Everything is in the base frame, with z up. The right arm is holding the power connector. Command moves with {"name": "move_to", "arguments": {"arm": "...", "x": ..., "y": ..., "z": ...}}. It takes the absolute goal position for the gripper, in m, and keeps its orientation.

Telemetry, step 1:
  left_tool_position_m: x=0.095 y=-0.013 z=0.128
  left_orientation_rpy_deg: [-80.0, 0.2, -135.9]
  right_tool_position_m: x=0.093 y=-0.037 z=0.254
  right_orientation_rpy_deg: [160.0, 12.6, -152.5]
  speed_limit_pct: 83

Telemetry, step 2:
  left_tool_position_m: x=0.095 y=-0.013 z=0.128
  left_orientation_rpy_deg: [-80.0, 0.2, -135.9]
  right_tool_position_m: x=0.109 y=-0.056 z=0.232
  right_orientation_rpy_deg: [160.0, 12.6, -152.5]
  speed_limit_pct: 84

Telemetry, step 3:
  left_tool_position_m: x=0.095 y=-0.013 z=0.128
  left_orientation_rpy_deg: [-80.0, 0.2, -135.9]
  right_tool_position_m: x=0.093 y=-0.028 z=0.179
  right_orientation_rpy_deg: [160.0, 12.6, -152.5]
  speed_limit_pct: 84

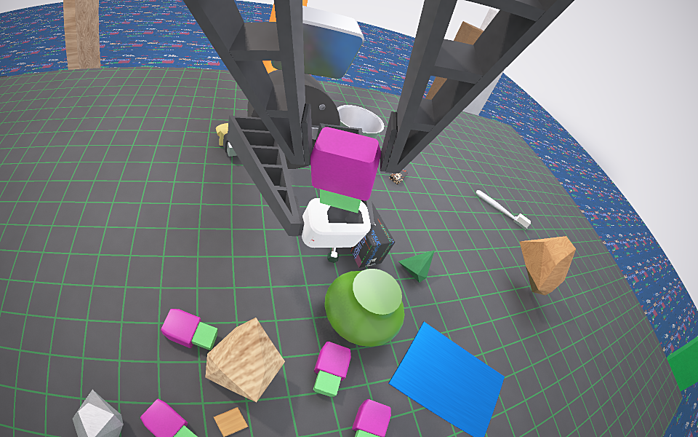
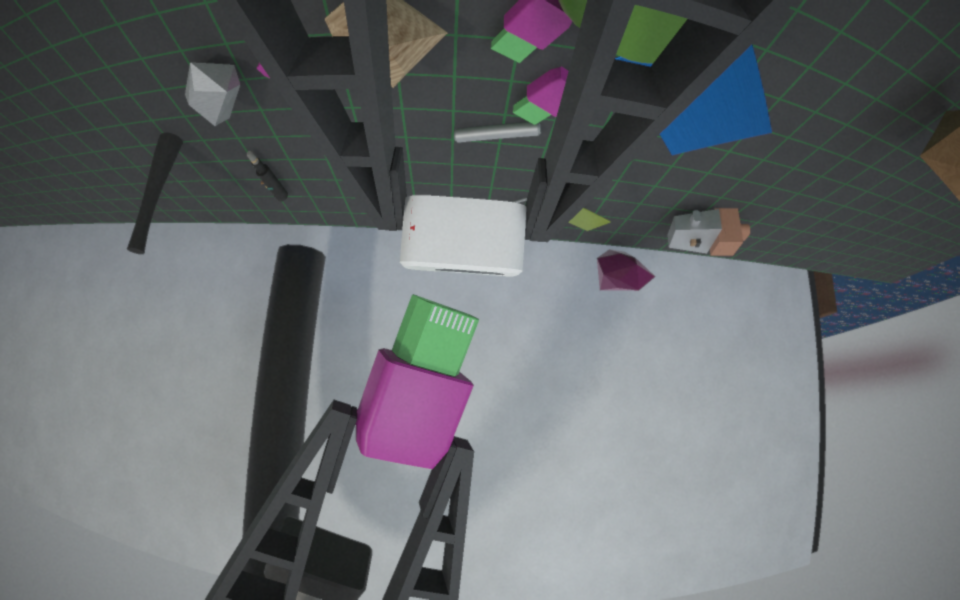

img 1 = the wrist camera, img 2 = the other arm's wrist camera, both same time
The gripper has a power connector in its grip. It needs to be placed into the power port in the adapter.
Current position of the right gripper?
x=0.093 y=-0.028 z=0.179

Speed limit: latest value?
84%

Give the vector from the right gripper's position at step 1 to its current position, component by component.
x=0.000 y=0.009 z=-0.075
